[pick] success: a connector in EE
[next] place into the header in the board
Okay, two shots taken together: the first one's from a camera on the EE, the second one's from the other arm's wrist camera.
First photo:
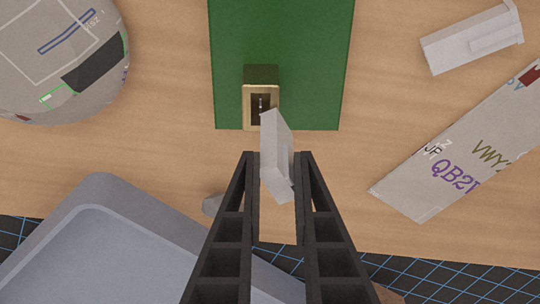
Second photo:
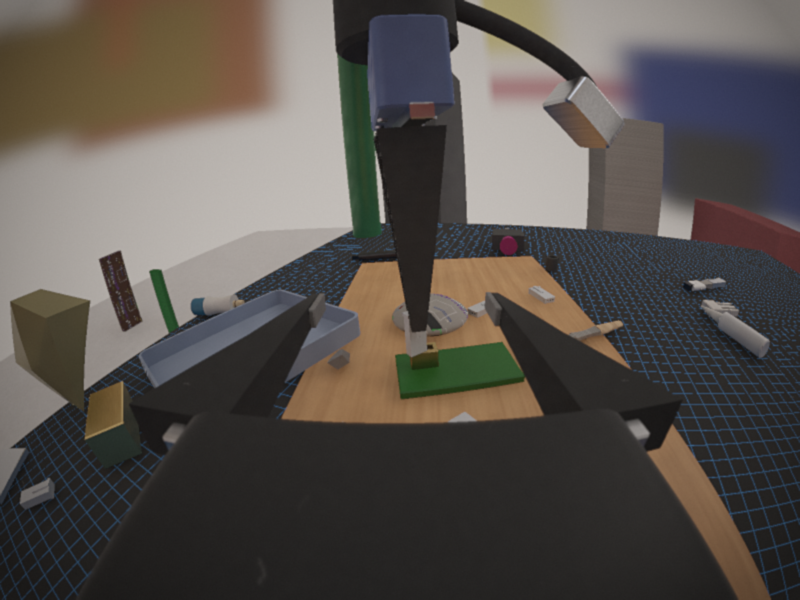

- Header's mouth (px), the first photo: x=260, y=109
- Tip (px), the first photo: x=277, y=123
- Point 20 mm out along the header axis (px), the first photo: x=259, y=151
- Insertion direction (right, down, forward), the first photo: [0.00, -0.66, 0.75]
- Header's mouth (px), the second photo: x=423, y=347
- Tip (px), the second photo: x=416, y=352
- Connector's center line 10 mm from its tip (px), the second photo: x=416, y=338
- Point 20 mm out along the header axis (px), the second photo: x=422, y=320
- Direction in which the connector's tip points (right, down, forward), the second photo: [0.07, 0.92, 0.39]
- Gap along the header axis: 0.4 mm
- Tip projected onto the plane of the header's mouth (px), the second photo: x=416, y=352
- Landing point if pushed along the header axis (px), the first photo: x=277, y=122
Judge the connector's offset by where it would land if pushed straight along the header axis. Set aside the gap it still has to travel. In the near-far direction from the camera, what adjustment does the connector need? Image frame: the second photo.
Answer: Move it farther from the camera.
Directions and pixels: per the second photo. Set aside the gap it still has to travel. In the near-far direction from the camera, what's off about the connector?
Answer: It's too near the camera.
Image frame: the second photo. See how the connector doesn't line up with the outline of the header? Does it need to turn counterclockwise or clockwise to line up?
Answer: clockwise
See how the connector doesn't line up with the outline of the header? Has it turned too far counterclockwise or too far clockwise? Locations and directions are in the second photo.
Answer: counterclockwise
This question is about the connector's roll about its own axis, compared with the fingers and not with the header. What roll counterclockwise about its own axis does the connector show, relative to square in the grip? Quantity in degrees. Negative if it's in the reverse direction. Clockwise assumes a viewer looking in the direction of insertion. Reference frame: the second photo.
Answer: 27
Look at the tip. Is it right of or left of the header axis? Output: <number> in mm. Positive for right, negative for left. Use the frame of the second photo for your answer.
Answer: -4.4
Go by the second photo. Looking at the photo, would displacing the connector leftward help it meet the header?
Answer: No
